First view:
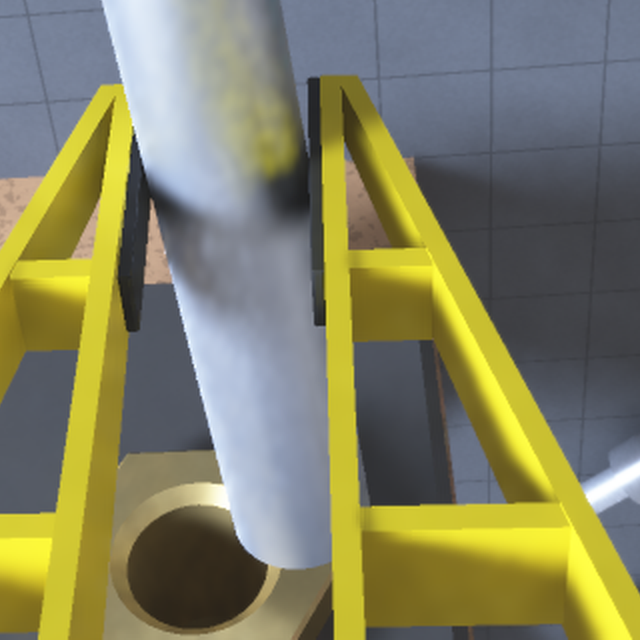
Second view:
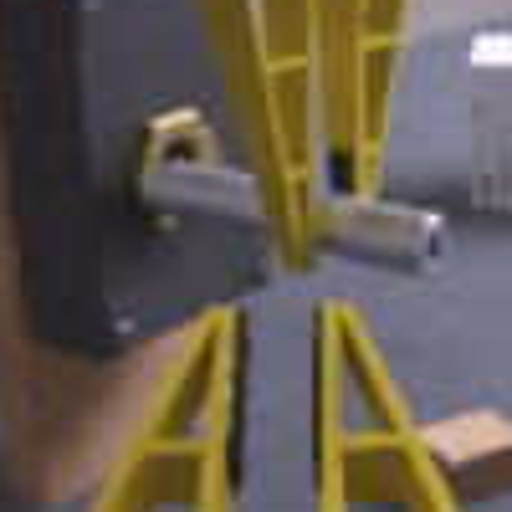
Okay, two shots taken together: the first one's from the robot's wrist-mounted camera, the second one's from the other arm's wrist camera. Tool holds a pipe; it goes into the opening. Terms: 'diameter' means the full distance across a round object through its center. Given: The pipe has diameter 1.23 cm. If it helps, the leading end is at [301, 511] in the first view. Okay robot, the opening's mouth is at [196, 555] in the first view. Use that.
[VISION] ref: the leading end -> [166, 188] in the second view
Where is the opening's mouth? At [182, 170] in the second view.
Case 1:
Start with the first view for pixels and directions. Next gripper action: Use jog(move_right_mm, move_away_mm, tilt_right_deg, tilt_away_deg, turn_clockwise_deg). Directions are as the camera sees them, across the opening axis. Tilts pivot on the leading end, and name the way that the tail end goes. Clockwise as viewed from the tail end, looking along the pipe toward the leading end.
jog(-10.0, 0.0, 5, -5, 0)
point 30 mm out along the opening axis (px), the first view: [163, 338]
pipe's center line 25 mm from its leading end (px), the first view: [258, 310]
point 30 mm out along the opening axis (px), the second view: [286, 186]
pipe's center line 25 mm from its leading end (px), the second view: [262, 209]
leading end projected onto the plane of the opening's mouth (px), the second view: [151, 185]
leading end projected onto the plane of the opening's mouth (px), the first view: [304, 542]

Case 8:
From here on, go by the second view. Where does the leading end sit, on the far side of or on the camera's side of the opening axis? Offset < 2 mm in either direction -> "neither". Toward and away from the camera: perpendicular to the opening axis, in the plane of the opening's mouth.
camera's side

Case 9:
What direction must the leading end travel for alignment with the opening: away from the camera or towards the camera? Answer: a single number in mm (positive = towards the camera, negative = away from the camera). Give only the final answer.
-8.9

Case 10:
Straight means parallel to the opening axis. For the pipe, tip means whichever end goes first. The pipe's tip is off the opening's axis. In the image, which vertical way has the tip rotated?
Up

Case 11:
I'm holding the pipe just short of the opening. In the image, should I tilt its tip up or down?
Down
